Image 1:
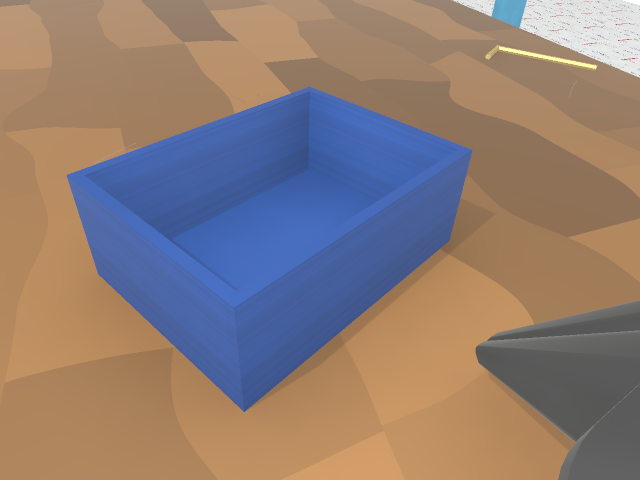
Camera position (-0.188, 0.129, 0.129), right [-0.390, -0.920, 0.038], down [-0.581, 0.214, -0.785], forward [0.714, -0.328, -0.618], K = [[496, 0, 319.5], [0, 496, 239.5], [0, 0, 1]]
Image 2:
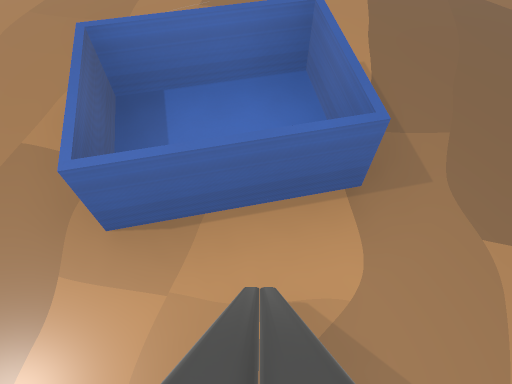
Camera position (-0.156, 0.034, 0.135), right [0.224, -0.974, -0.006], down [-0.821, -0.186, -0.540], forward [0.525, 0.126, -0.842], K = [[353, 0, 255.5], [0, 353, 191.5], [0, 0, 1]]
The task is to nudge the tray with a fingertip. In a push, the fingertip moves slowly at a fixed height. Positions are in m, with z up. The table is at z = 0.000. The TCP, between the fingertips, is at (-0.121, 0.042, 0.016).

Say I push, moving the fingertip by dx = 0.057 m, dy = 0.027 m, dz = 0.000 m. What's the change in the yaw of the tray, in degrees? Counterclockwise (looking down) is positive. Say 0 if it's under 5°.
0
